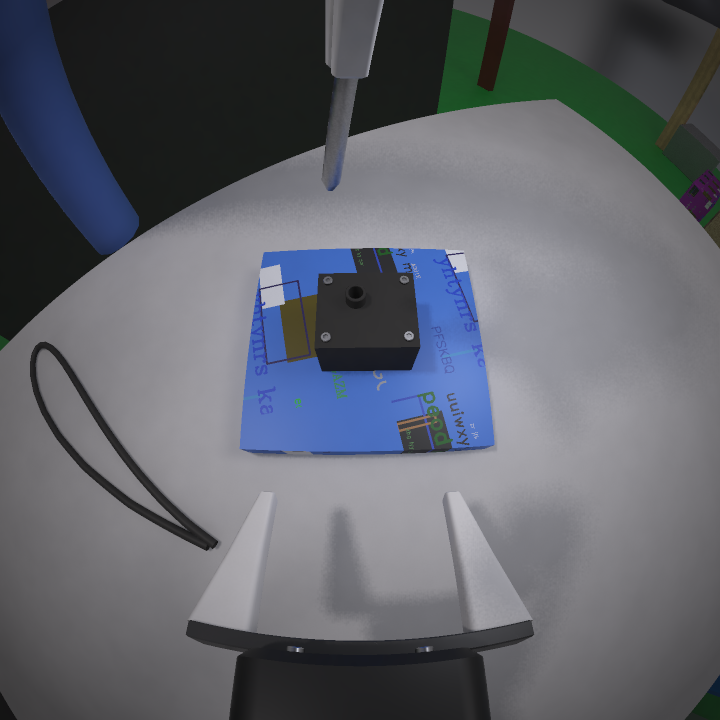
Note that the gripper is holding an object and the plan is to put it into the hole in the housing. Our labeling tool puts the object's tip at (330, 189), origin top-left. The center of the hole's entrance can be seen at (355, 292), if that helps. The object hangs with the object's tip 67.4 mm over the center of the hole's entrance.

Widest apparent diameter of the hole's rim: 15 px
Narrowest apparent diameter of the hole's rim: 12 px
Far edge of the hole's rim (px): (355, 286)
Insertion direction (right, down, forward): [0.00, 0.37, 0.93]
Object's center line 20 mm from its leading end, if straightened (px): (325, 140)
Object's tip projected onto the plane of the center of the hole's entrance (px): (340, 294)
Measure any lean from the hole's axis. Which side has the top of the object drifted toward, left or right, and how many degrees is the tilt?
Right, 10°
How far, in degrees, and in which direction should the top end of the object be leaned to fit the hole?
10° to the left
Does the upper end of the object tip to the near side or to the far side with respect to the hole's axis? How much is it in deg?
4 degrees to the far side
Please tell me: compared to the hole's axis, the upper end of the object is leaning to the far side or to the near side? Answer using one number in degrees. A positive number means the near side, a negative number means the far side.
-4
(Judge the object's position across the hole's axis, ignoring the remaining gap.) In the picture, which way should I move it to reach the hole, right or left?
right
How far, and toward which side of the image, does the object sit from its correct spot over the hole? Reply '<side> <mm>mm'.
left 8mm
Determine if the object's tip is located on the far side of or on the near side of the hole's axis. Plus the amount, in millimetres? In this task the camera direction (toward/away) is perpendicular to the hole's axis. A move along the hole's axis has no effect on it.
1 mm to the near side
